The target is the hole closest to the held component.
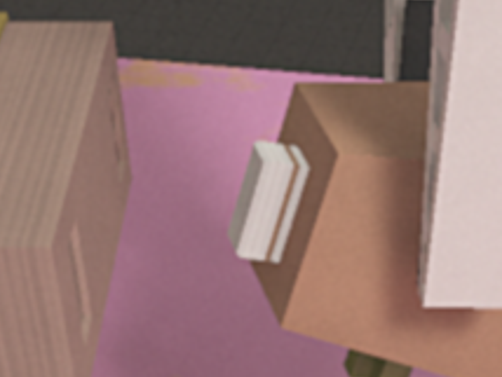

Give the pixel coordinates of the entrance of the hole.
(80, 283)
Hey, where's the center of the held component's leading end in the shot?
(245, 199)
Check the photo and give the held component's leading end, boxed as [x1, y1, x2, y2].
[227, 143, 264, 253]
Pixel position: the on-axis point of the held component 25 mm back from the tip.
(400, 221)
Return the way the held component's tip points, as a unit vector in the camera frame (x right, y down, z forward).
[-0.90, -0.03, -0.44]
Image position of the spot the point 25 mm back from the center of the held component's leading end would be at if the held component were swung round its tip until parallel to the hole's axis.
(419, 197)
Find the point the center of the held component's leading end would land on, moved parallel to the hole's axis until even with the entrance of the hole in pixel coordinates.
(66, 200)
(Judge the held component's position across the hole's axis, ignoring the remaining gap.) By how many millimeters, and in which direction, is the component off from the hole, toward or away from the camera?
7.7 mm toward the camera
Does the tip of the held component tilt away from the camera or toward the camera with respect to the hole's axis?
toward
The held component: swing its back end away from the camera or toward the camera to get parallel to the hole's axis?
toward
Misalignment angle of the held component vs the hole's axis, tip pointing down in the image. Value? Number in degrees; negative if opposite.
-8
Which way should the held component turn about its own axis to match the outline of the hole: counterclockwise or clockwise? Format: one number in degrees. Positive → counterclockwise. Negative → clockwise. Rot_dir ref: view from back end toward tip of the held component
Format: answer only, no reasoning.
2
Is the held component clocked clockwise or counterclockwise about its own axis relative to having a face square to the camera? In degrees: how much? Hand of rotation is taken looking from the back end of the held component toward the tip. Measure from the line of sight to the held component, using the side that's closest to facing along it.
counterclockwise, 27°
